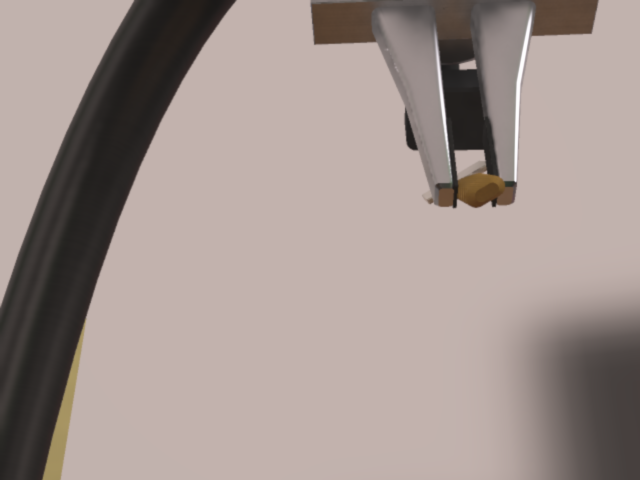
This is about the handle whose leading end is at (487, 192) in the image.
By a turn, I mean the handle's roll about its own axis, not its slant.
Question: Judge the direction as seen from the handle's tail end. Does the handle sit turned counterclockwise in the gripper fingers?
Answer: No
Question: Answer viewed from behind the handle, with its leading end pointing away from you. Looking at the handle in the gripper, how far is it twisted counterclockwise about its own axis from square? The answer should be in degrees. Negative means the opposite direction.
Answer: -30
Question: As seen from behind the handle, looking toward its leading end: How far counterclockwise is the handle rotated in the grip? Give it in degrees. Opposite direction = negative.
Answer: -30
